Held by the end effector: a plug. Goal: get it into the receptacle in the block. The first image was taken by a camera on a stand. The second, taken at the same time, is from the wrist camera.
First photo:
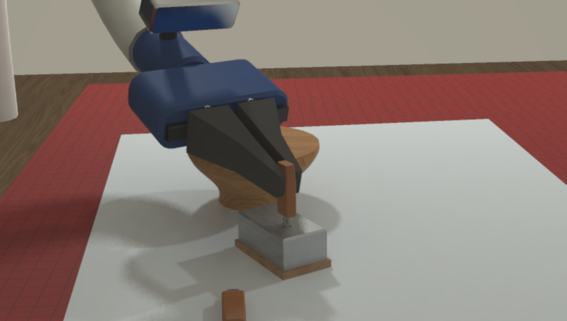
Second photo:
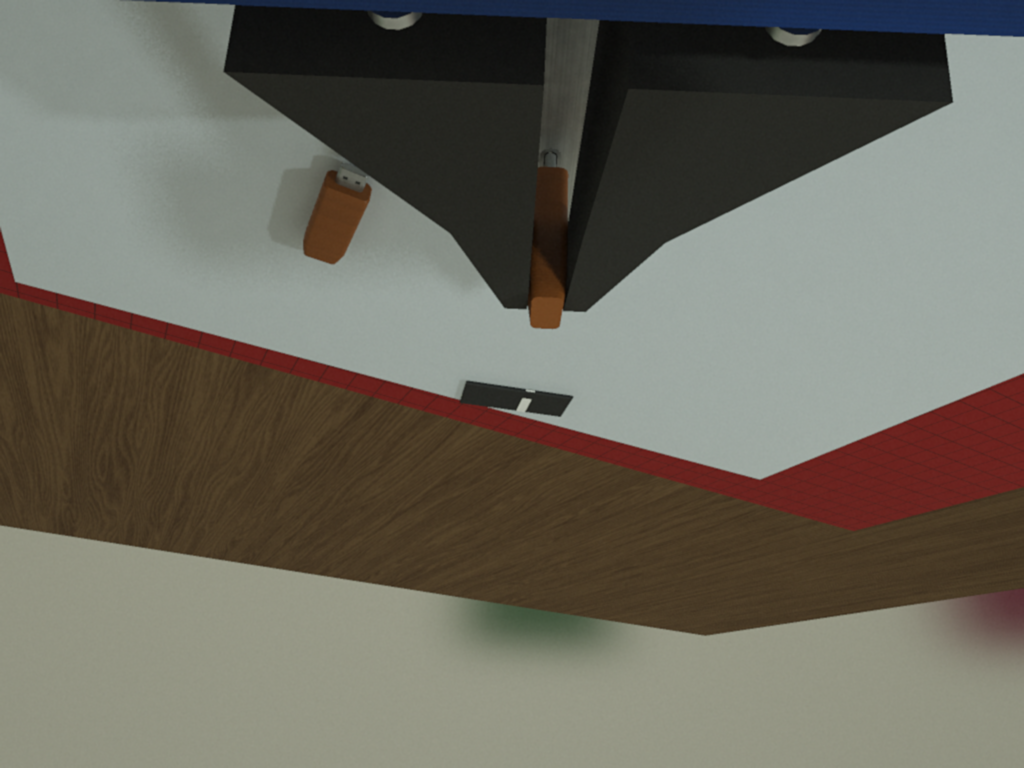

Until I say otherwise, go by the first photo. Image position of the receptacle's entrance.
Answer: (287, 224)

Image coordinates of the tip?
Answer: (287, 224)

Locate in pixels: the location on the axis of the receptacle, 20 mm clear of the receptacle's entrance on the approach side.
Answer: (286, 195)

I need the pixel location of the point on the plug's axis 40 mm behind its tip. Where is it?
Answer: (285, 165)

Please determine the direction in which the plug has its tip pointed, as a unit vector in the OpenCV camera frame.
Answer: [0.02, 0.95, 0.31]

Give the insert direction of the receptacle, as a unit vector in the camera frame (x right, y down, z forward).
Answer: [0.02, 0.95, 0.31]

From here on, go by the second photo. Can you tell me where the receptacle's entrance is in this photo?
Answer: (549, 166)

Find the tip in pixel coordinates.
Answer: (549, 166)

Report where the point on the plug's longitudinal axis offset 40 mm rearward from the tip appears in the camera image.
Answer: (546, 306)

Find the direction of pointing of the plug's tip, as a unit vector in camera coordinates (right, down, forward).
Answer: [0.05, -0.87, 0.48]

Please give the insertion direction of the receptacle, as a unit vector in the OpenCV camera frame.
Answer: [0.05, -0.87, 0.48]

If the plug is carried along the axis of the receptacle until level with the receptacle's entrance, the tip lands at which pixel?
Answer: (549, 165)

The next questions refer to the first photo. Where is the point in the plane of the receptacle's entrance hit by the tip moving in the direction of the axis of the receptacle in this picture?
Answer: (287, 224)

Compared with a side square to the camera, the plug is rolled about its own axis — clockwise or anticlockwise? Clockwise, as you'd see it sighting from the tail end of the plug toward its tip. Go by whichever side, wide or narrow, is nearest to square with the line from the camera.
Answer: Anticlockwise

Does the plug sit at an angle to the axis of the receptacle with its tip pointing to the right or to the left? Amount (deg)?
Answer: 0.0 deg

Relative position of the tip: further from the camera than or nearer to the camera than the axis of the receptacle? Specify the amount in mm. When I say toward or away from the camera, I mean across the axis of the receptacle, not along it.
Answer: Further, 0.1 mm
